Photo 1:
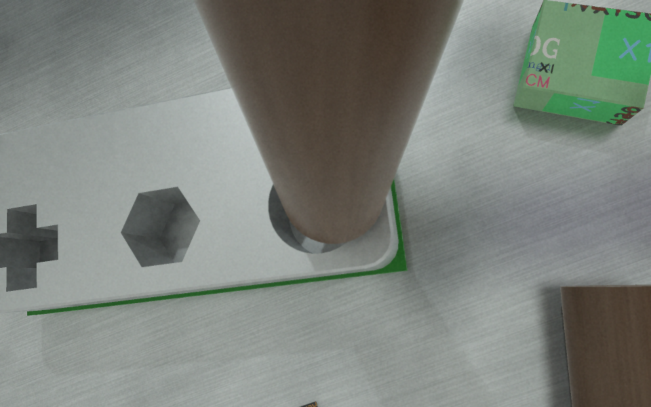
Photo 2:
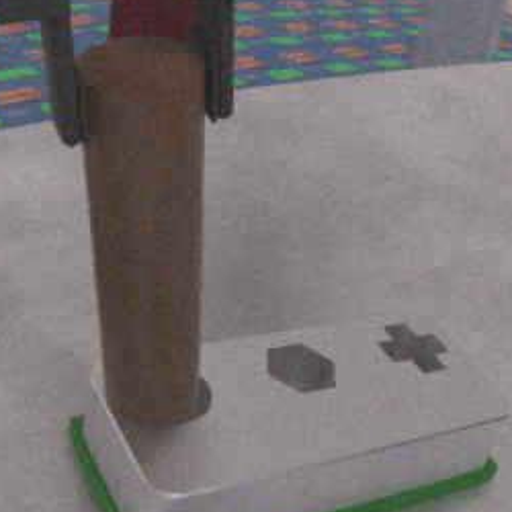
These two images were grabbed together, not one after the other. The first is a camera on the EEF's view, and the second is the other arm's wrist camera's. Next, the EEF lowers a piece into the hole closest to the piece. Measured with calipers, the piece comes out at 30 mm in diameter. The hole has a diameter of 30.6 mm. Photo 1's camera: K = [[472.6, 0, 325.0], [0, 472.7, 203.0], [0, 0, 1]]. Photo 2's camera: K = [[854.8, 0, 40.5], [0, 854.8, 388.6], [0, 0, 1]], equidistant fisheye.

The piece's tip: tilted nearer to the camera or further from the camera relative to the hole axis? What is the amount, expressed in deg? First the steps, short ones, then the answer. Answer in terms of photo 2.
If it were straight, the piece would be seen about 50° from end-on
It's seen about 41° from end-on
Its back end leans 50 - 41 = 9° nearer to the camera, so its tip points further from the camera
So: 9° further

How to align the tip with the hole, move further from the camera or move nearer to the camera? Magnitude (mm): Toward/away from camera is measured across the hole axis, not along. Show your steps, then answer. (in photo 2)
Photo 2: tip at (151, 389), hole at (166, 391)
Photo 1: tip at (333, 193), hole at (316, 203)
Let g be the gap along the axis, d the offset away from photo 2's camera, and s the offset to the right in photo 2
s ≈ -4.6 mm
In photo 2 it looks -0.3 mm out along the axis: 0.76 g + 0.65 d + 0.01 s = -0.3
In photo 1 it looks -5.2 mm across the axis (down is positive): 0.97 d + 0.23 s = -5.2
Solving: g = 3.3 mm, d = -4.3 mm
So: 4.3 mm further

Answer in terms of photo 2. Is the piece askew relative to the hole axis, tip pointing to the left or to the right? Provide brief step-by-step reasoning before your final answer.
Tip at (151, 389)
50 mm back along its center line: (148, 270)
If it were straight, that would be at (174, 256)
The difference has a component of 22.8 px to the left
At about 3.58 px/mm, that's 22.8 / 3.58 = 6.4 mm
Its back end leans asin(6.4 / 50) = 7° that way, so its tip points to the right
So: Right
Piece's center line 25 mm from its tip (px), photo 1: (332, 165)
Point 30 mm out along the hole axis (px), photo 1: (288, 183)
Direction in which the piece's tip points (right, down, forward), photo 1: [0.02, 0.25, 0.97]
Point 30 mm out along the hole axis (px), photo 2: (180, 316)
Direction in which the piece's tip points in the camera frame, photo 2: [0.11, 0.66, 0.74]
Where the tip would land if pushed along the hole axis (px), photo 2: (150, 397)
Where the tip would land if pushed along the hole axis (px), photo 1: (335, 195)

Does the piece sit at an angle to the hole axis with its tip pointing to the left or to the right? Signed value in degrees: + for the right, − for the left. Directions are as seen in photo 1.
-10

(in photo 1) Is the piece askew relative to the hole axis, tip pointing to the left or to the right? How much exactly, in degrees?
10° left
